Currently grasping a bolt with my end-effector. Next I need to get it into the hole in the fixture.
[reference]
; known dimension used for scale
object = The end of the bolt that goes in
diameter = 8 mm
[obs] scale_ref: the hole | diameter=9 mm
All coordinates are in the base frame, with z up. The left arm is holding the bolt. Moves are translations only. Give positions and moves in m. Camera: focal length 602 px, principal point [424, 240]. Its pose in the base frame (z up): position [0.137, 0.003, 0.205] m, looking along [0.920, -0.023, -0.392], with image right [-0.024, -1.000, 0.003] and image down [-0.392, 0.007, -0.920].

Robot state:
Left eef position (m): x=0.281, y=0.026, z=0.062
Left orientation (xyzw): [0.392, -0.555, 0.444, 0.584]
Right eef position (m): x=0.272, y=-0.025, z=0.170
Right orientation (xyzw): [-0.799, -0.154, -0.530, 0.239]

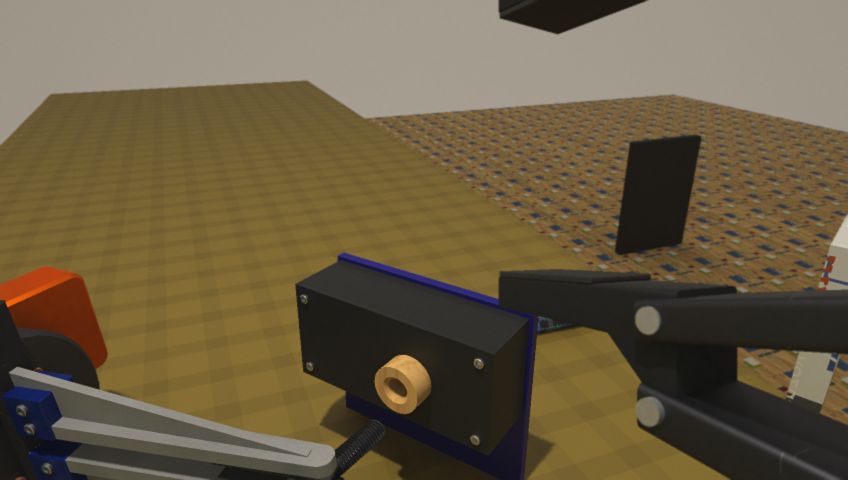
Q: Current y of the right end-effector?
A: -0.025 m
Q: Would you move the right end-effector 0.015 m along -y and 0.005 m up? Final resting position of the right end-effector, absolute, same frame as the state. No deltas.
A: x=0.272, y=-0.040, z=0.175
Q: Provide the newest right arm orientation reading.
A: [-0.799, -0.154, -0.530, 0.239]
